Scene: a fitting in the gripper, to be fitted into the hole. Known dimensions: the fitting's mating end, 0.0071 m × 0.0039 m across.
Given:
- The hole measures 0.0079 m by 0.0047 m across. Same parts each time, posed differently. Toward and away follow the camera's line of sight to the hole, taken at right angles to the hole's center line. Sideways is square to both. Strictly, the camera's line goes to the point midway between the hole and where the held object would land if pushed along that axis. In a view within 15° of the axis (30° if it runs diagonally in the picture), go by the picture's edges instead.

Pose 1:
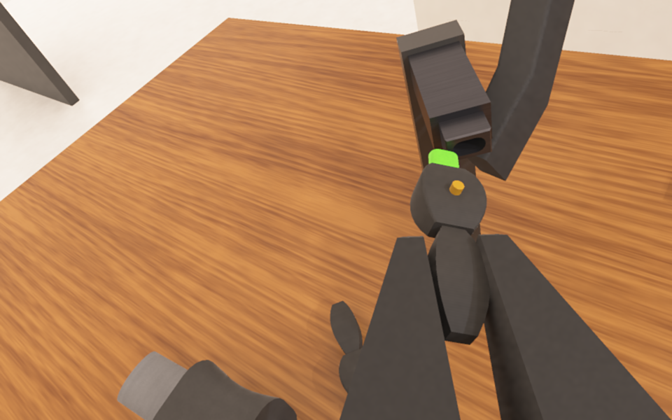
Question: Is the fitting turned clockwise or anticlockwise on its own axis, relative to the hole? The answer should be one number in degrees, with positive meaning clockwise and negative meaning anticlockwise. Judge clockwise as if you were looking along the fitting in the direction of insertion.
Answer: 26

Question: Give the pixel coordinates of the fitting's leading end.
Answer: [442, 156]

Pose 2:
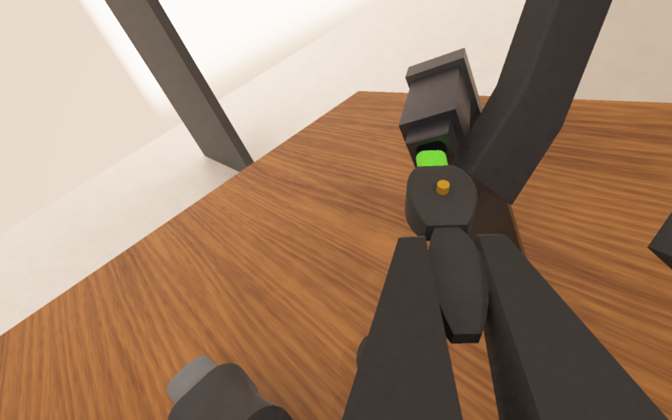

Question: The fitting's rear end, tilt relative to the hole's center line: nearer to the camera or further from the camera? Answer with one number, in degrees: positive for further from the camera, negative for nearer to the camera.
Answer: 10

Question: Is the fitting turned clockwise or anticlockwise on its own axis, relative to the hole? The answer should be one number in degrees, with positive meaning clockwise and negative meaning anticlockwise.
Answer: 23

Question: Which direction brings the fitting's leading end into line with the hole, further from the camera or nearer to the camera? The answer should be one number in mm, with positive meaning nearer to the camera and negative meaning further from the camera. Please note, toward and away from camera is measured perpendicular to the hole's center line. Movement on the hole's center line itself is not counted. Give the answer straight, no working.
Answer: 0

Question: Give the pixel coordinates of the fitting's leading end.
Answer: [430, 156]

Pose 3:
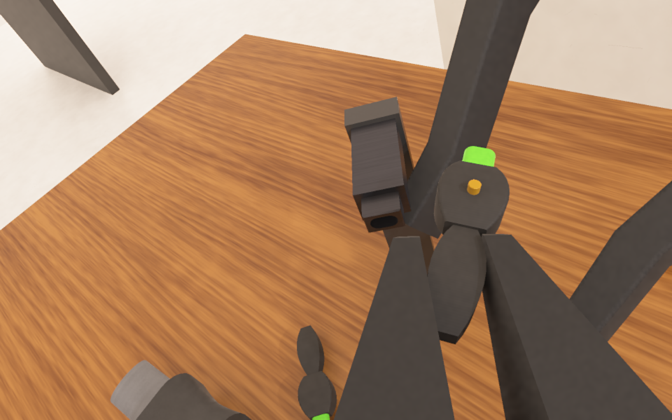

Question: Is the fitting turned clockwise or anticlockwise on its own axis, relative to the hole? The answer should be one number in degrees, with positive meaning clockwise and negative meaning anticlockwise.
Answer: 14

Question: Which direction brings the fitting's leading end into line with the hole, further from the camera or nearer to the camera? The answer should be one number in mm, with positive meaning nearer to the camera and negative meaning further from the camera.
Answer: -21

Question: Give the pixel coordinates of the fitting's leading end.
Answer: [480, 153]

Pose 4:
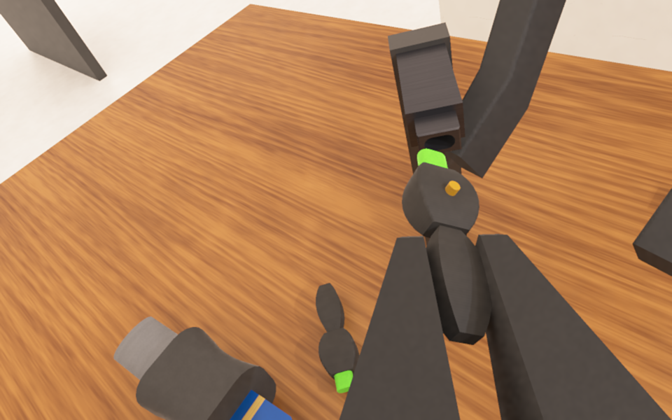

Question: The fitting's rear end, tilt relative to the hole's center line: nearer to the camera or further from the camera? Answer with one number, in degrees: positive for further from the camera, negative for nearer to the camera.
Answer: 0

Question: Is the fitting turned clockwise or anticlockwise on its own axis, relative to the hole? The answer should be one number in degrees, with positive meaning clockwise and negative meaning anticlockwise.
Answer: 34

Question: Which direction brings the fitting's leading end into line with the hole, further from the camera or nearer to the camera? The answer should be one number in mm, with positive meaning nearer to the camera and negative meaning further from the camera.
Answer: -4

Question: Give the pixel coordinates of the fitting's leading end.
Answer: [430, 156]

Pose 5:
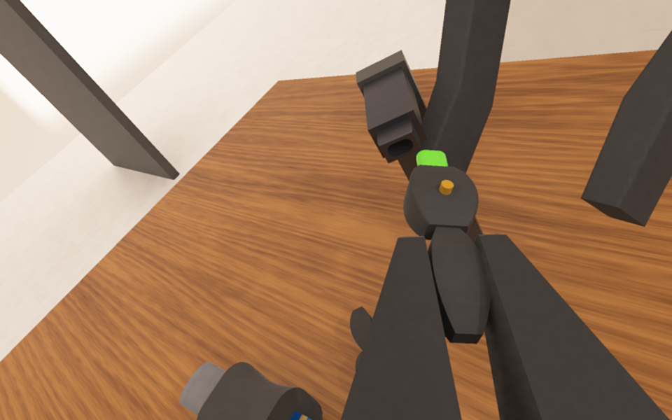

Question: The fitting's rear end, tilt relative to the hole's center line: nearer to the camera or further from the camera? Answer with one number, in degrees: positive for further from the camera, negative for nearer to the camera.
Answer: 7

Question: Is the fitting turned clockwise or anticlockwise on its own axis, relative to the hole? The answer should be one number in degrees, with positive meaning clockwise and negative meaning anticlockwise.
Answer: 32

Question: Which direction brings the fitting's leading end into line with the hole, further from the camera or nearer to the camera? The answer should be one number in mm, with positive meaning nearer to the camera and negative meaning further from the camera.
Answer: -10

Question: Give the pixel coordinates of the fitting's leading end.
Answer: [430, 156]

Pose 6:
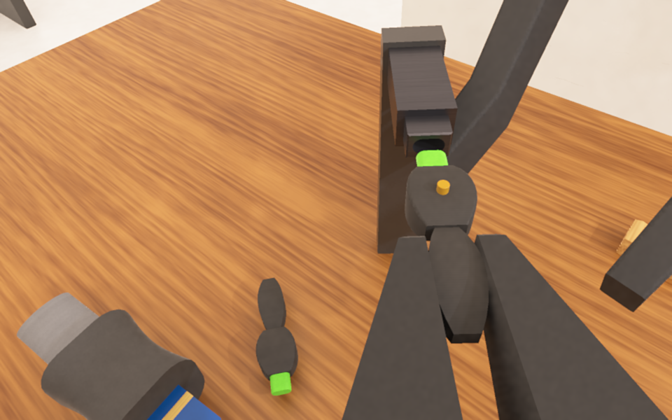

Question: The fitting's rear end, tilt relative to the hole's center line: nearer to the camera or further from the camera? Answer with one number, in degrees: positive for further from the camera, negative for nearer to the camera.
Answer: 0

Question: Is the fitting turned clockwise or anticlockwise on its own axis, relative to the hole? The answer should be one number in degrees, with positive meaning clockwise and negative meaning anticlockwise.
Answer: 0

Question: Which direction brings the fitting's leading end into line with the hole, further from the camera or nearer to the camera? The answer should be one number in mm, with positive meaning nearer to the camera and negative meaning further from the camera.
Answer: 0

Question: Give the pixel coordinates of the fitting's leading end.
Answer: [430, 156]

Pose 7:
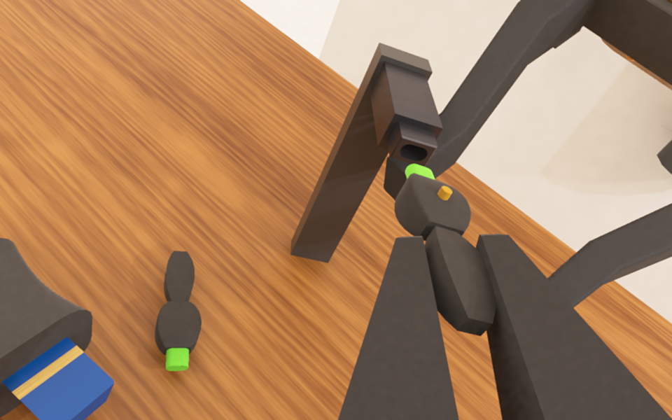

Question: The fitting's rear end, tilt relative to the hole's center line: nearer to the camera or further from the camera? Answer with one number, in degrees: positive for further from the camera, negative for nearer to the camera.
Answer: -5

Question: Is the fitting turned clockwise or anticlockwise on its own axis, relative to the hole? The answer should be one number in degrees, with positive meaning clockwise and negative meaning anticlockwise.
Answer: 3

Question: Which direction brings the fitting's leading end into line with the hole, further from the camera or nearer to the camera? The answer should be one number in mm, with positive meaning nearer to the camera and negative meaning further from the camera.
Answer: -4

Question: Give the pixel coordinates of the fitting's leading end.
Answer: [418, 172]

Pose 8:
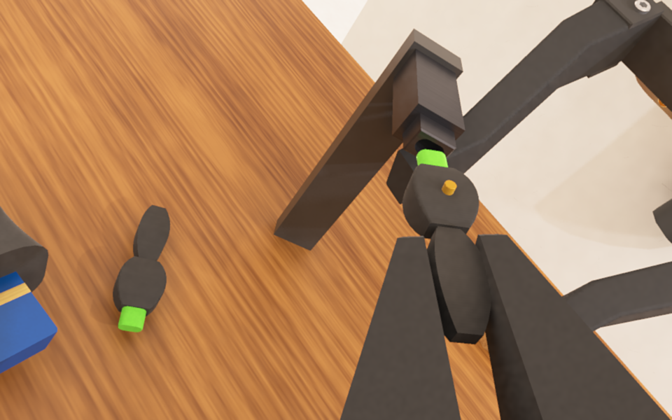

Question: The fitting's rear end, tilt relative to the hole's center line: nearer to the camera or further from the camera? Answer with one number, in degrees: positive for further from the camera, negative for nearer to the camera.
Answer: 5

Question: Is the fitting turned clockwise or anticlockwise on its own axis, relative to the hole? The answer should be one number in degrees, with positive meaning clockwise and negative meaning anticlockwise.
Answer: -18

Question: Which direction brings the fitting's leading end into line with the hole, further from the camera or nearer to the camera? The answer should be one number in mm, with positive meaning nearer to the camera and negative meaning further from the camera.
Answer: -2

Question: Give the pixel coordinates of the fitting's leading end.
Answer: [430, 156]
